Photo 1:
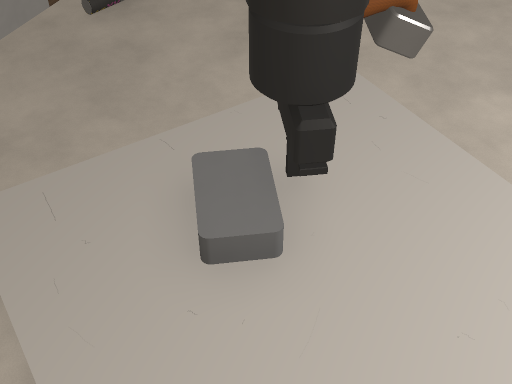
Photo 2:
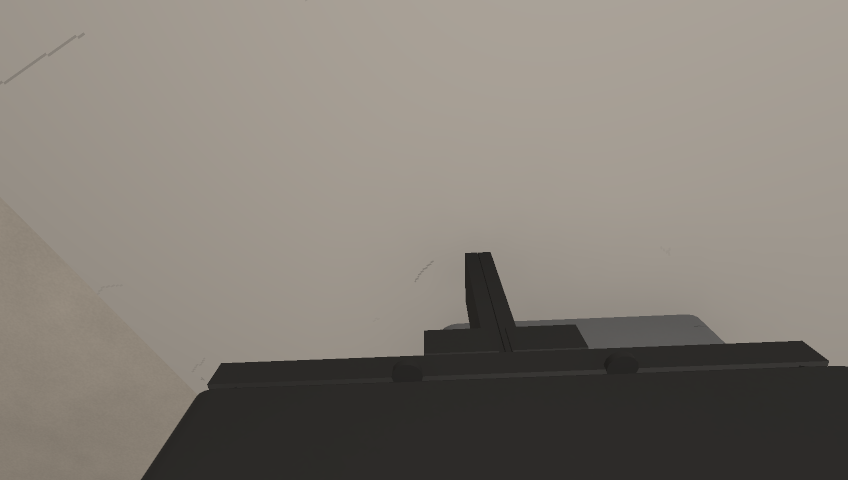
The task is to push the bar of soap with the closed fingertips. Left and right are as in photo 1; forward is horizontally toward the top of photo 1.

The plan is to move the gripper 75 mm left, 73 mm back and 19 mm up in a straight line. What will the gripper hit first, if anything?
The bar of soap
